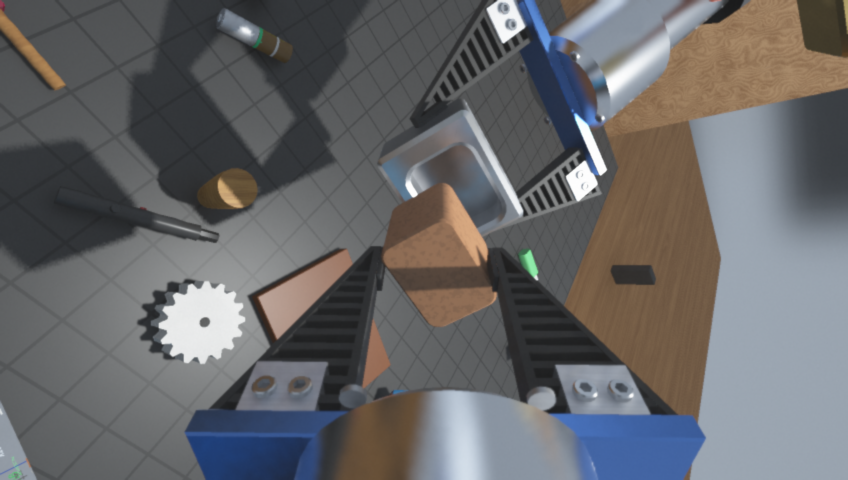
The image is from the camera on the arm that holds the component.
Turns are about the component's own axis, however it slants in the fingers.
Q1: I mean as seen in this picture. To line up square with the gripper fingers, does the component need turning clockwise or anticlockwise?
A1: Clockwise
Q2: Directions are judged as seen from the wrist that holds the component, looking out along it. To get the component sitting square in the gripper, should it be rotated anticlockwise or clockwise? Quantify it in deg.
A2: 32° clockwise
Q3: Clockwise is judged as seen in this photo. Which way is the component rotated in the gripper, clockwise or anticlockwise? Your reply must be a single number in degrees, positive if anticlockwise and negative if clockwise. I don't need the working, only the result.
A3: 32
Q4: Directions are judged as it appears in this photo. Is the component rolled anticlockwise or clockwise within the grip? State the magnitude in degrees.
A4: 32° anticlockwise
